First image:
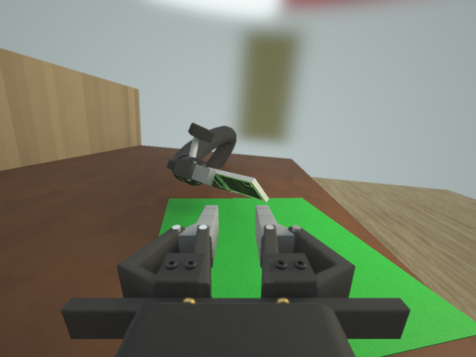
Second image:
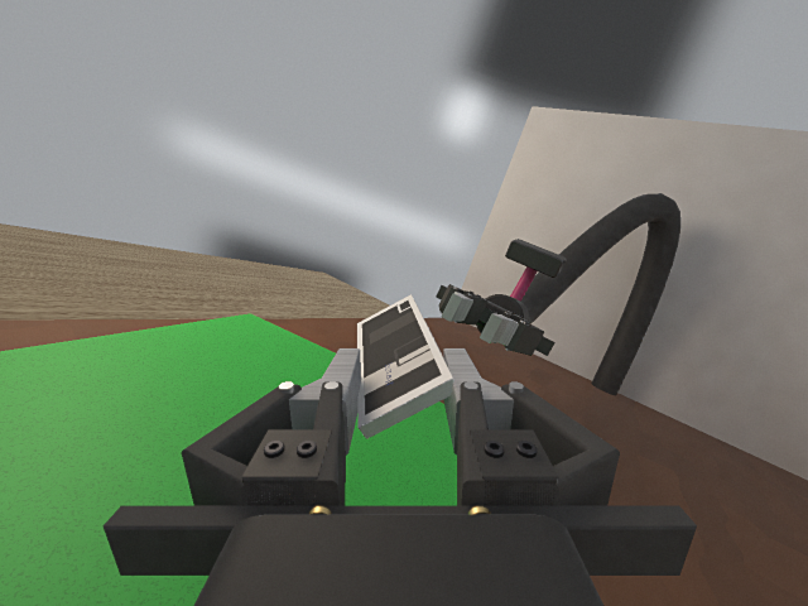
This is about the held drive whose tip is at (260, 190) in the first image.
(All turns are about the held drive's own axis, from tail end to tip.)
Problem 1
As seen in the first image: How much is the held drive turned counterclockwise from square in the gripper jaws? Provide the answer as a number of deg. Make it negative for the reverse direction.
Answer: -27.5
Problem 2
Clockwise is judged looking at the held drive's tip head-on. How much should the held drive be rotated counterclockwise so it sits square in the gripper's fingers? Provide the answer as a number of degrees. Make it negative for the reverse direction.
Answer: 27.5
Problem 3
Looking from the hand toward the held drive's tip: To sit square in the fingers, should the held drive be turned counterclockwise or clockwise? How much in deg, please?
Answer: 27.5° clockwise
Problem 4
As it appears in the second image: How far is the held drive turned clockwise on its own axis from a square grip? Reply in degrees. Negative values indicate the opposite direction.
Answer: -27.5
